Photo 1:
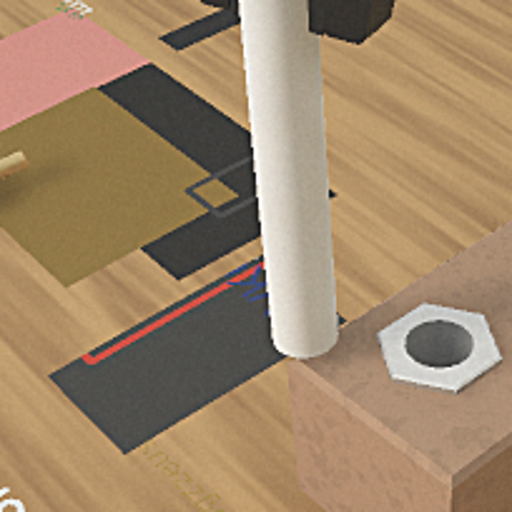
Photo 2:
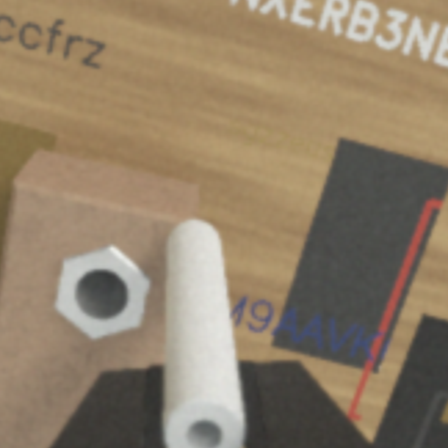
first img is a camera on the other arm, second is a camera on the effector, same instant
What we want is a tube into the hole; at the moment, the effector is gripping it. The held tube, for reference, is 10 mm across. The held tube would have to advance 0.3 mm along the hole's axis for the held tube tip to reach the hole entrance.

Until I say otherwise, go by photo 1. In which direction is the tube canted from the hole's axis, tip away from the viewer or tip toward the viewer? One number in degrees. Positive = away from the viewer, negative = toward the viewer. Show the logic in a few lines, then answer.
Tip at [305, 336]
50 mm back along its center line: [282, 55]
If it were straight, that would be at [287, 62]
The difference has a component of 7.2 px away from the viewer
At about 4.08 px/mm, that's 7.2 / 4.08 = 1.8 mm
Its back end leans asin(1.8 / 50) = 2° that way, so its tip points toward the viewer
So: -2

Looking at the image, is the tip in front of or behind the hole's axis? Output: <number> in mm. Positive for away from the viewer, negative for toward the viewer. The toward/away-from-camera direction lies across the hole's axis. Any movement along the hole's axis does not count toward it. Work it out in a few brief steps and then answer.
Photo 1: tip at [305, 336], hole at [439, 343]
Photo 2: tip at [193, 245], hole at [101, 294]
Let g be the gap along the axis, d the offset away from photo 1's camera, and s the offset to the right in photo 1
s ≈ -20.4 mm
In photo 1 it looks 0.9 mm out along the axis: 0.72 g + 0.69 d + 0.04 s = 0.9
In photo 2 it looks 14.0 mm across the axis (right is positive): 0.8 d - 0.6 s = 14.0
Solving: g = 0.3 mm, d = 2.2 mm
So: 2.2

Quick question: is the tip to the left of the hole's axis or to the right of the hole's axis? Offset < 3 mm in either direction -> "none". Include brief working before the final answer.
Tip at [305, 336], hole at [439, 343]
Gap along the axis ≈ 0.3 mm
Pushed straight in, it lands at [305, 337]
Its miss has a component of 133.6 px to the left
Scale that way ≈ 6.56 px/mm
Offset = 133.6 / 6.56 = 20.4 mm
So: left
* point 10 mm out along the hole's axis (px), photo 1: [440, 295]
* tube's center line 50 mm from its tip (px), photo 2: [199, 351]
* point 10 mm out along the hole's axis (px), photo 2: [96, 312]
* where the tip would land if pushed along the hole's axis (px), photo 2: [193, 245]

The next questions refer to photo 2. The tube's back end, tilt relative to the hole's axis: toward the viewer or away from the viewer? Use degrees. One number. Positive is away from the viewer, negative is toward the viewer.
1
